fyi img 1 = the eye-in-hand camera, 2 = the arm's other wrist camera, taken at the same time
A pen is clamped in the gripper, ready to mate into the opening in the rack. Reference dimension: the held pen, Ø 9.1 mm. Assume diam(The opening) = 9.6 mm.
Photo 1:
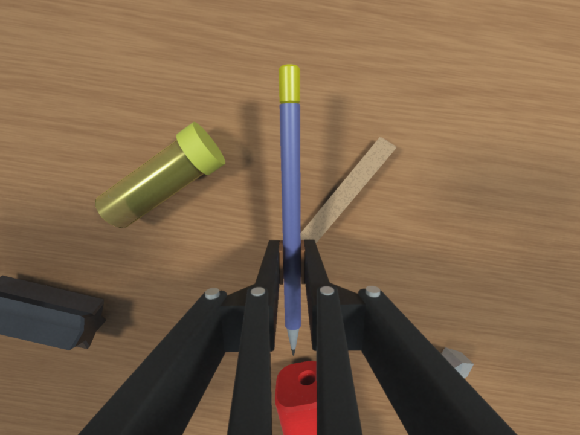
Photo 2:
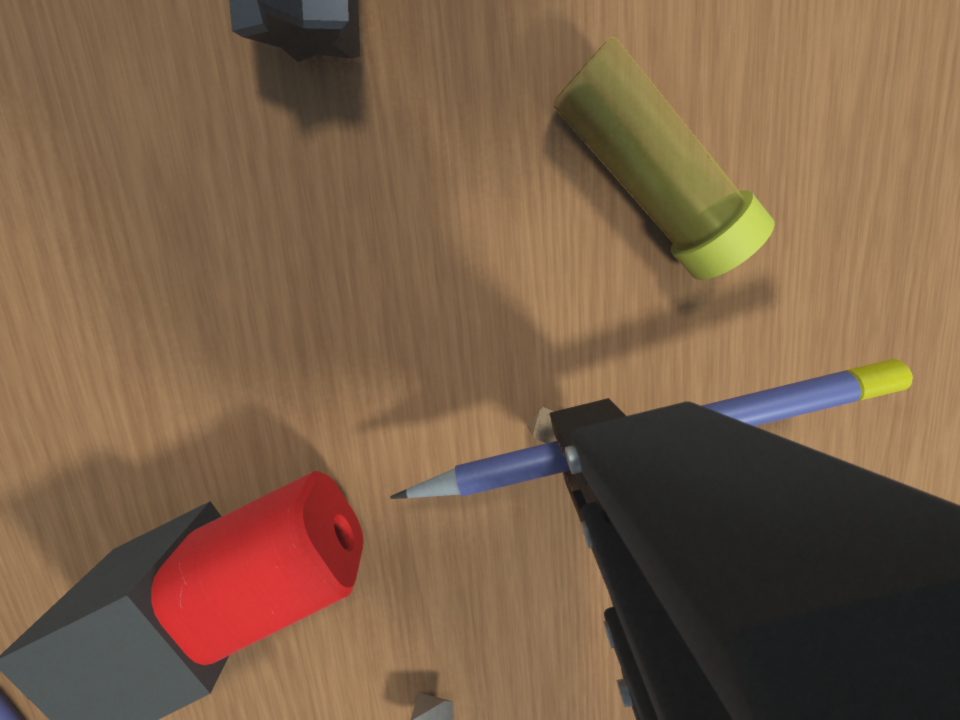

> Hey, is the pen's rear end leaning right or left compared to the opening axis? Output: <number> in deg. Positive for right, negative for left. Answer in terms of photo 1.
10
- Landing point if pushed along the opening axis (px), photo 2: (335, 525)
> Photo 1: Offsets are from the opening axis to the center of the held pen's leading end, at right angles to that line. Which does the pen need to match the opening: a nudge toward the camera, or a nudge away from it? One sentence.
It needs a nudge away from the camera.
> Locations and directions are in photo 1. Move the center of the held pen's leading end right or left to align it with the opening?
Right
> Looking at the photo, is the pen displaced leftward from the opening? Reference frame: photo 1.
Yes
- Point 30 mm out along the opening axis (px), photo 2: (433, 488)
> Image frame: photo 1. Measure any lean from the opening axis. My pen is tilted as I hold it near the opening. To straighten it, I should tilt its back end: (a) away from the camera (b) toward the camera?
a
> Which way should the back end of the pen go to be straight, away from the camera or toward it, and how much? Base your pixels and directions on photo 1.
Away from the camera, 7 degrees.
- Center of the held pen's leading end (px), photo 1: (293, 355)
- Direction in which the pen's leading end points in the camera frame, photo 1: [0.02, 0.96, 0.28]
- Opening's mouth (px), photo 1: (307, 377)
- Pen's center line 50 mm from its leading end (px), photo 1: (292, 277)
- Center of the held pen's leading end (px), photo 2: (390, 497)
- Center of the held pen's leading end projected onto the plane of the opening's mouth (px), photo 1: (299, 382)
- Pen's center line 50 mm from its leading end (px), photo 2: (556, 457)
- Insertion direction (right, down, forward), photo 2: [-0.90, 0.44, 0.00]
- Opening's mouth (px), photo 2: (344, 532)
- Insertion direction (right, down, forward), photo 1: [0.21, 0.96, 0.19]
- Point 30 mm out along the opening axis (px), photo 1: (296, 333)
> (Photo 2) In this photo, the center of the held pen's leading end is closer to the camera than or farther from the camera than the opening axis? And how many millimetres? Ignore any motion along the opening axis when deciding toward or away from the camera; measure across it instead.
Closer, 4.1 mm
